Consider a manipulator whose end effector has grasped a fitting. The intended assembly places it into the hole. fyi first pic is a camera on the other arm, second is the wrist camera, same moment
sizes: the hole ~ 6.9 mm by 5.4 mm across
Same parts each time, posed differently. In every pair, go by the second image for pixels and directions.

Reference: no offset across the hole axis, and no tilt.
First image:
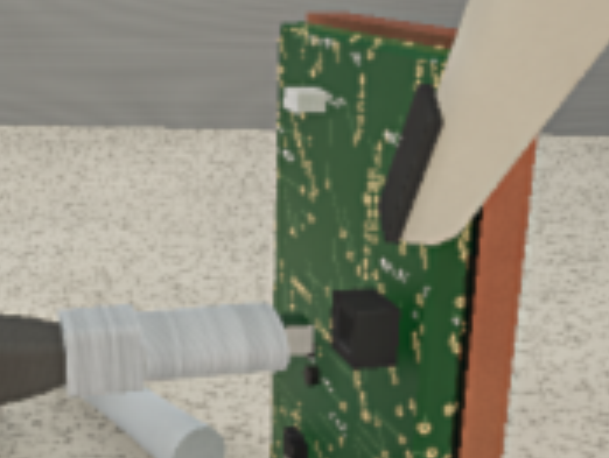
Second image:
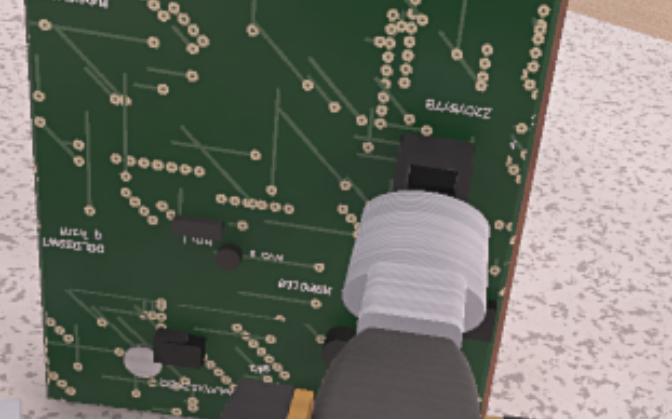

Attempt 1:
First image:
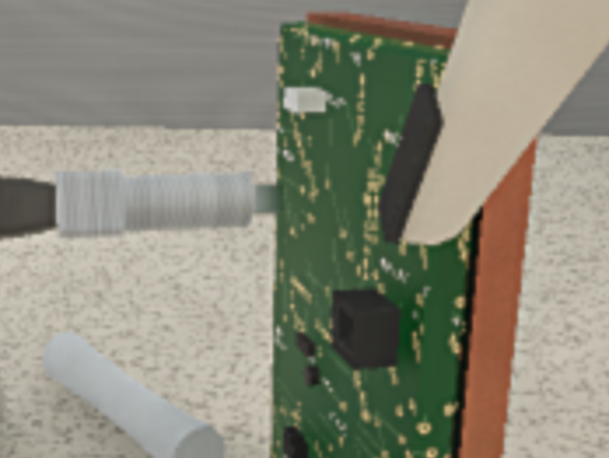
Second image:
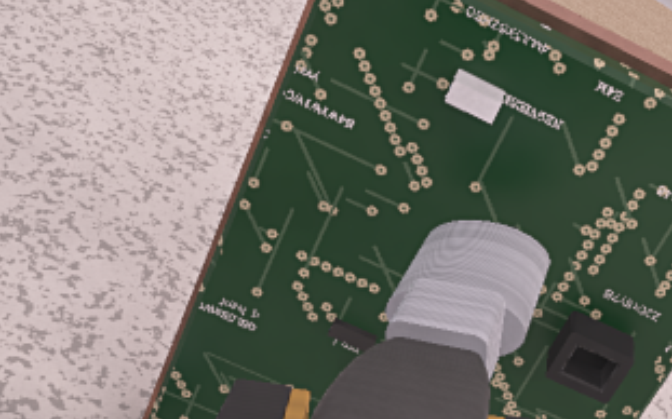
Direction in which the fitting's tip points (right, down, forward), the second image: [0.17, -0.43, 0.89]
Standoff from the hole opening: 3.6 mm

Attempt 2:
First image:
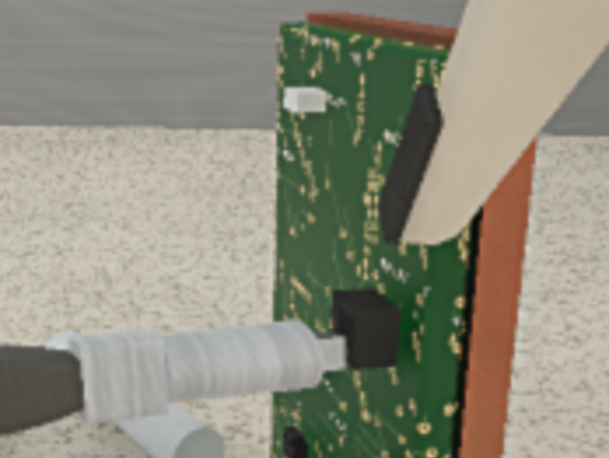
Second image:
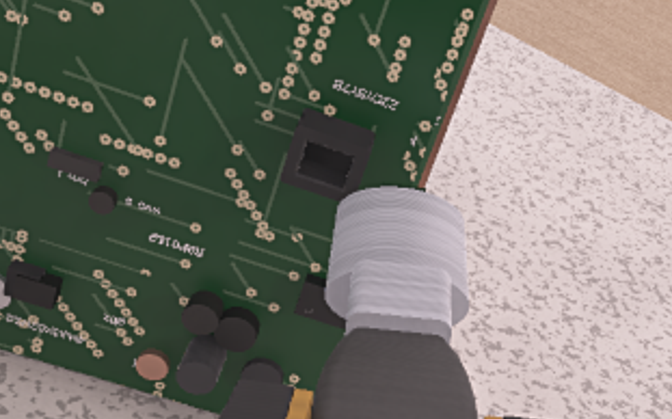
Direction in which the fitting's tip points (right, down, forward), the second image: [-0.06, -0.53, 0.85]
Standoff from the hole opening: 5.2 mm
